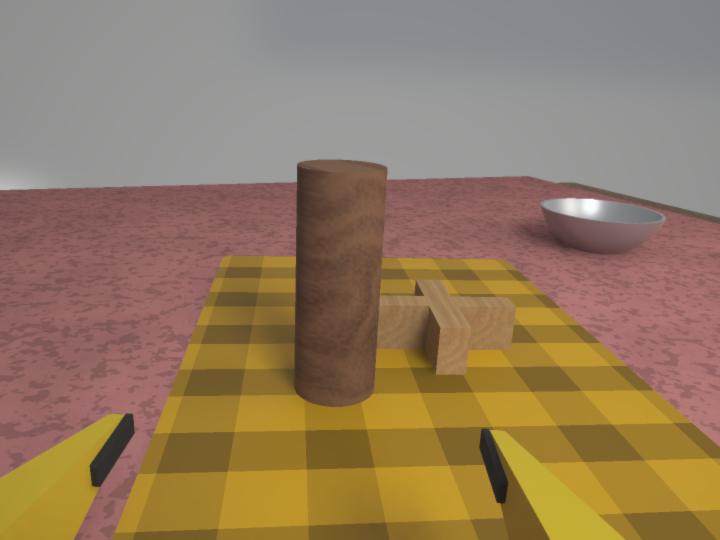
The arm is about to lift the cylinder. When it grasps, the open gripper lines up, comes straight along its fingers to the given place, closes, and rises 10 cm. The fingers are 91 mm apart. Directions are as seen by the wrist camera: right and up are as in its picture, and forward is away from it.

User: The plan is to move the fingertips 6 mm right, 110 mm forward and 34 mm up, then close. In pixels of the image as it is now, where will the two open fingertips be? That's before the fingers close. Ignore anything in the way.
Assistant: (241, 284) and (443, 293)

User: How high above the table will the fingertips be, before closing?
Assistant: 51 mm

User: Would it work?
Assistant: Yes

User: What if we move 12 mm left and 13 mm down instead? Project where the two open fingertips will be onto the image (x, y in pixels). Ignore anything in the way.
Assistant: (88, 470) and (434, 485)

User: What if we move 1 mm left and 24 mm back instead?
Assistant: (89, 450) and (497, 467)

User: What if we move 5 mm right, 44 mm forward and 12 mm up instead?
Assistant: (199, 354) and (468, 365)

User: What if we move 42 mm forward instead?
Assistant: (182, 390) and (454, 401)
